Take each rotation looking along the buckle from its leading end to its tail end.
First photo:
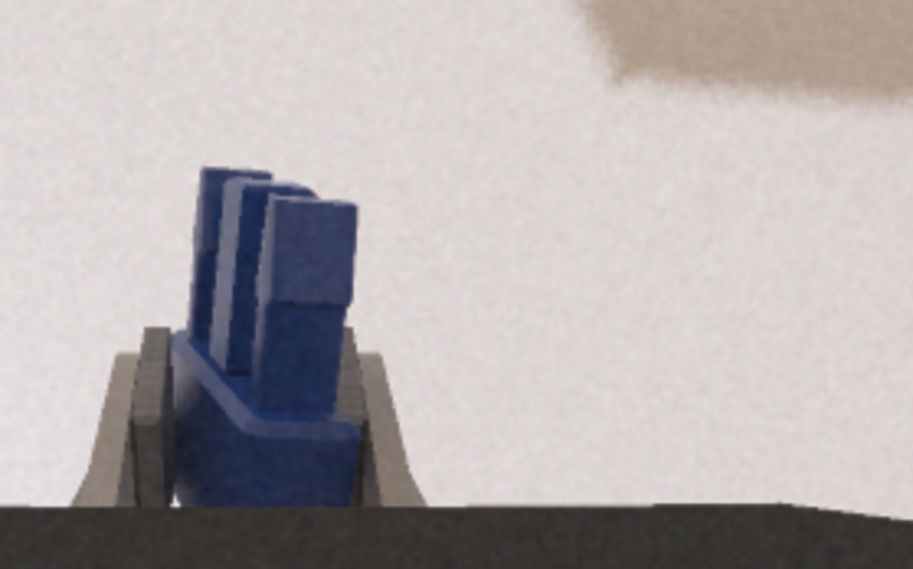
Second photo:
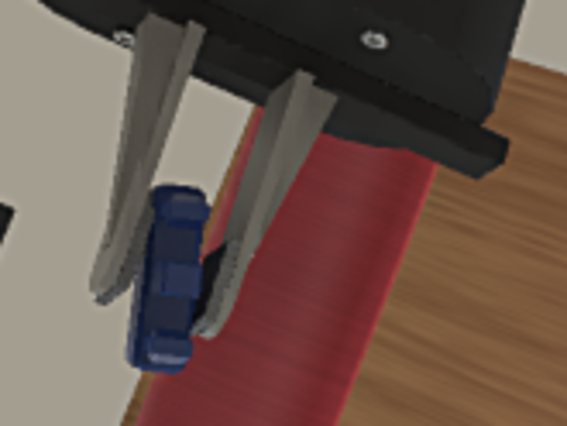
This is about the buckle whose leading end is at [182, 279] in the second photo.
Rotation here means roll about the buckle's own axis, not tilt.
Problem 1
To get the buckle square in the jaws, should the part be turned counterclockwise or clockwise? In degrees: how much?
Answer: clockwise, 15 degrees
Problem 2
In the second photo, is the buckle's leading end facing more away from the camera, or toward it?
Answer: toward
